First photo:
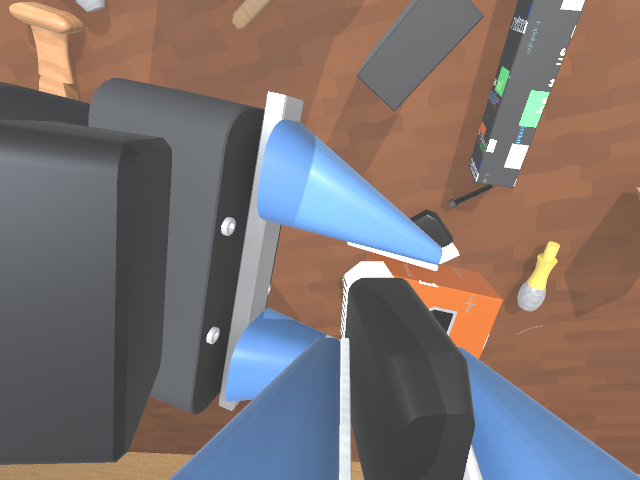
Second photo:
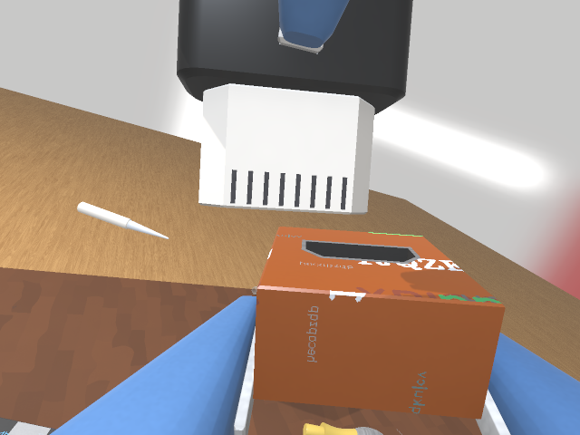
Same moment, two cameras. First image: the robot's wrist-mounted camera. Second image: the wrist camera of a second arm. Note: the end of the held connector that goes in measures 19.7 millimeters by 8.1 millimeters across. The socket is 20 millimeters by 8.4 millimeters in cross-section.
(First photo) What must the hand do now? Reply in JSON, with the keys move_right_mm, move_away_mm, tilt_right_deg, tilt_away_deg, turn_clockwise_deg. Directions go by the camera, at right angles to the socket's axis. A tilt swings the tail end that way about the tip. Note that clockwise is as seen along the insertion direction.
{"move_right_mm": 12.5, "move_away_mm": 21.4, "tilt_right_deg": -8, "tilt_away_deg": -4, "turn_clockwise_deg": 10}

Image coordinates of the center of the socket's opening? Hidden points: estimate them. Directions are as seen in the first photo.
(425, 343)

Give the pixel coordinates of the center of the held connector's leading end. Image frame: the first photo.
(360, 302)

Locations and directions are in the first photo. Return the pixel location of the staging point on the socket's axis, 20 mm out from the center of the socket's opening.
(445, 397)

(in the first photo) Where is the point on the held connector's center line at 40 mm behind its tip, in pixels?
(429, 465)

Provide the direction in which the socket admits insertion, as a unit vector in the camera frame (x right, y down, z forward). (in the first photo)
[0.06, -0.30, 0.95]

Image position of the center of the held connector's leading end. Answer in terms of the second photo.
(284, 209)

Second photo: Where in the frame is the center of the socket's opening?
(359, 251)

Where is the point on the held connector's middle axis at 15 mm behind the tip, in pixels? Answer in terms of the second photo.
(292, 80)

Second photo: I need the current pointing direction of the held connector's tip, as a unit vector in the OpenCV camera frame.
[-0.06, 1.00, 0.06]

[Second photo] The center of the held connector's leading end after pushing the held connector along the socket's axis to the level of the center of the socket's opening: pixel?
(280, 297)

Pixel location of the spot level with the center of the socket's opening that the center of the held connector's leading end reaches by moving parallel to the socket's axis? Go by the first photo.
(358, 281)

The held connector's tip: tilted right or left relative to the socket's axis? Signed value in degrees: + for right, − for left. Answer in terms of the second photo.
1.0
